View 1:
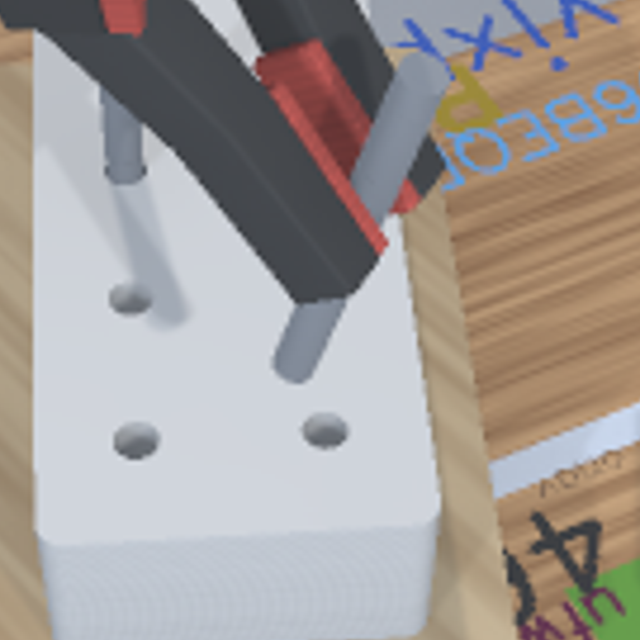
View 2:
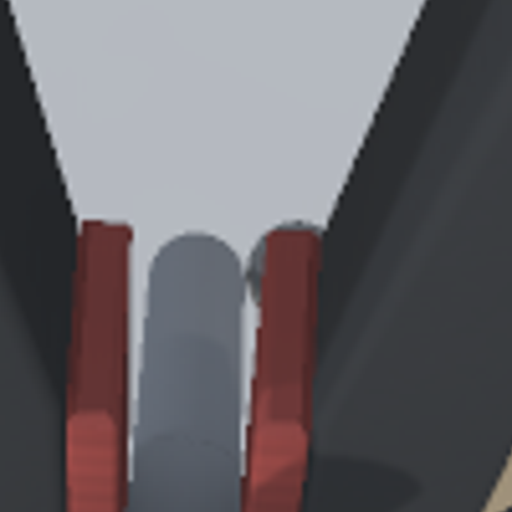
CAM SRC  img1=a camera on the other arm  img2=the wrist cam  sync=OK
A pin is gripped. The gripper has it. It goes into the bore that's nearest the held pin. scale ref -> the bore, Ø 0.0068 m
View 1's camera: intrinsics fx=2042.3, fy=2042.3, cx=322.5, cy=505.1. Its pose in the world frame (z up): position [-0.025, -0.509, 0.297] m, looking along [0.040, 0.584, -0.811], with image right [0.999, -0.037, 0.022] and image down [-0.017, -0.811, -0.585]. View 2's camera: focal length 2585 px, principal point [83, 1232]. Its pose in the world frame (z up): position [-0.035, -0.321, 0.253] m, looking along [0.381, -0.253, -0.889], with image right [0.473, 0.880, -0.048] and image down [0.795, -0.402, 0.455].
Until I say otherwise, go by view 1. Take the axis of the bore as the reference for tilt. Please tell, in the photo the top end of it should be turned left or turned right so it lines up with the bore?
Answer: left

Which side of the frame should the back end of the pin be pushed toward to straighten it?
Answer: Left

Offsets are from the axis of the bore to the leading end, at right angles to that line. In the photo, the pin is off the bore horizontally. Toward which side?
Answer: The left side

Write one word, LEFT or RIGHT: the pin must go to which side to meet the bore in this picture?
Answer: RIGHT

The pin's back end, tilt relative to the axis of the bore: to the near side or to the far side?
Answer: Near side

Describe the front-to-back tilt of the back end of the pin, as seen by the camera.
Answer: Leaning toward the camera

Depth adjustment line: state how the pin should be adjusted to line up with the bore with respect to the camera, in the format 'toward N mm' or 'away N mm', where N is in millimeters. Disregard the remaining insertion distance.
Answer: away 5.2 mm

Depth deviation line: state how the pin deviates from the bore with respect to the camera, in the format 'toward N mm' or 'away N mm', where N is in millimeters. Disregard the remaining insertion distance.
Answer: toward 5.2 mm
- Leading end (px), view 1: [293, 364]
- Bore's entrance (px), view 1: [325, 430]
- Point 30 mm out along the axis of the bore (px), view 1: [330, 291]
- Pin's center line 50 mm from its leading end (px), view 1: [396, 135]
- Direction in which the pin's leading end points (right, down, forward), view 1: [-0.25, 0.46, 0.85]
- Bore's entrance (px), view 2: [295, 273]
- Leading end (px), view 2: [196, 281]
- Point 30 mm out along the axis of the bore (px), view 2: [308, 338]
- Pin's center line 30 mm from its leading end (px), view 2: [183, 505]
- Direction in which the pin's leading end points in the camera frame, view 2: [0.06, -0.67, 0.74]
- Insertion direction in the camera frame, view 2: [0.05, -0.46, 0.89]
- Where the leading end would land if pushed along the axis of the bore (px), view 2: [199, 242]
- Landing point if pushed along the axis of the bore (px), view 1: [292, 458]

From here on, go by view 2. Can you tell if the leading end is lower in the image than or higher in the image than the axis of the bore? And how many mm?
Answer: Higher, 2.0 mm

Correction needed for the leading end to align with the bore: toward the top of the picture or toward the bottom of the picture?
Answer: Down
